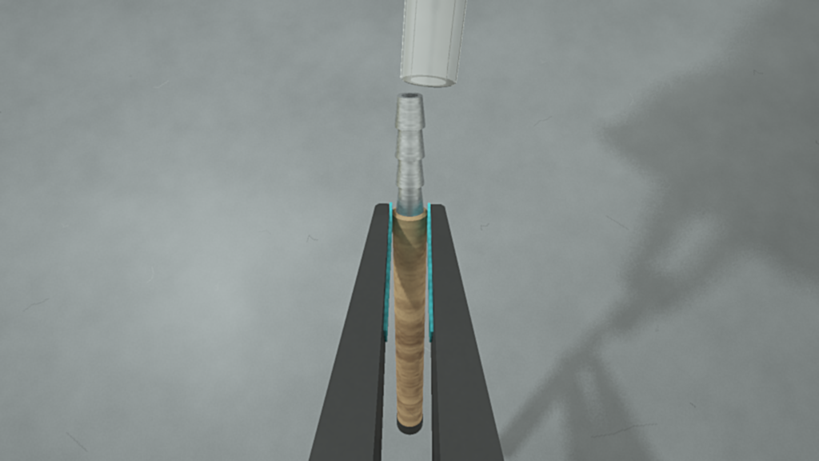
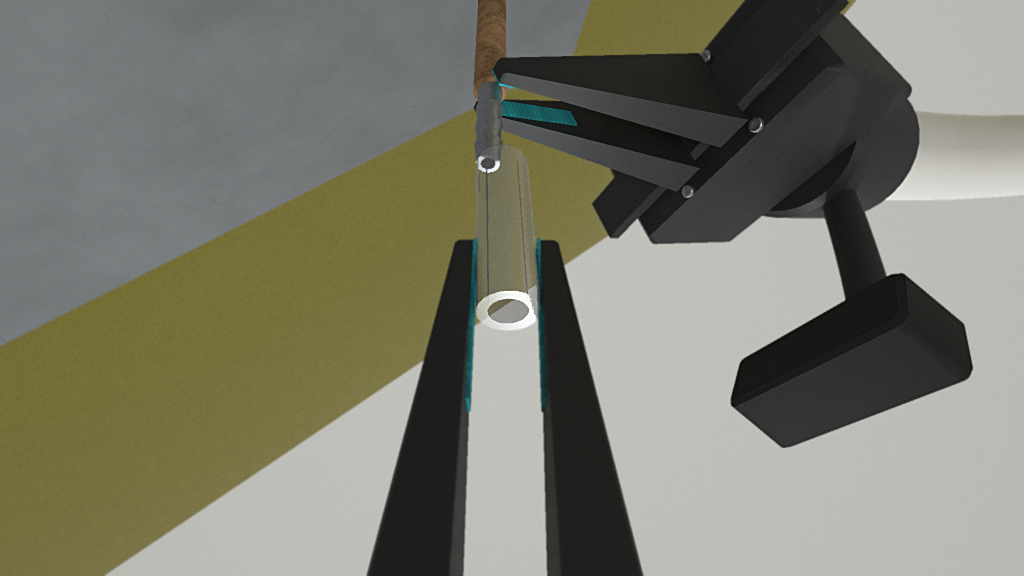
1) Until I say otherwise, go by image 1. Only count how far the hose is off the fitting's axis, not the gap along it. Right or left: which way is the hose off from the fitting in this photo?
It's off to the right.
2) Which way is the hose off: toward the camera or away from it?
Toward the camera, 1.8 mm.
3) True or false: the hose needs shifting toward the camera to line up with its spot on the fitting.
False
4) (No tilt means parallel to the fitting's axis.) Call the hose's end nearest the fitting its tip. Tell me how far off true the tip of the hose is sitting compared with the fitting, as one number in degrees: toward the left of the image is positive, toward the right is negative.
4°
